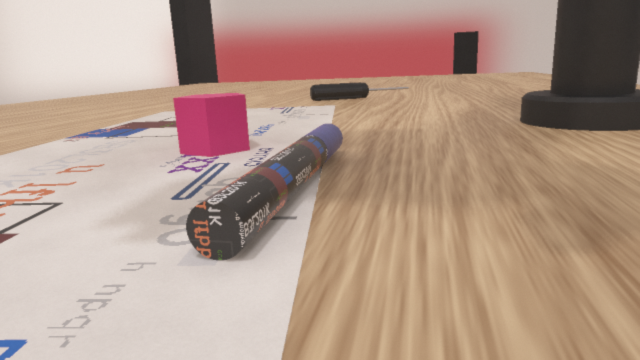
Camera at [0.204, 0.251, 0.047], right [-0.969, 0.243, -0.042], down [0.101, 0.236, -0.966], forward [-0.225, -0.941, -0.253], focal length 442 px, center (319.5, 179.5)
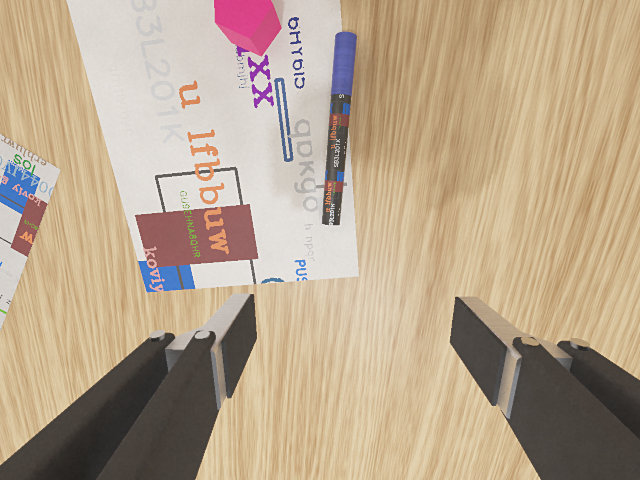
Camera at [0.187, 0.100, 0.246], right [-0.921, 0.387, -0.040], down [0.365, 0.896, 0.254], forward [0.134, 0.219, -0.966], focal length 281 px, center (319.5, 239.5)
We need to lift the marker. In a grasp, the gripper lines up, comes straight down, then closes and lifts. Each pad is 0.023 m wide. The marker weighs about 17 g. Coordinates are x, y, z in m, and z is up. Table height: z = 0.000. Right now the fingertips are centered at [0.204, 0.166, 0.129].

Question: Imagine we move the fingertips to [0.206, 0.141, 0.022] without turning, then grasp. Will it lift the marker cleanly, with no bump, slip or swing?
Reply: No
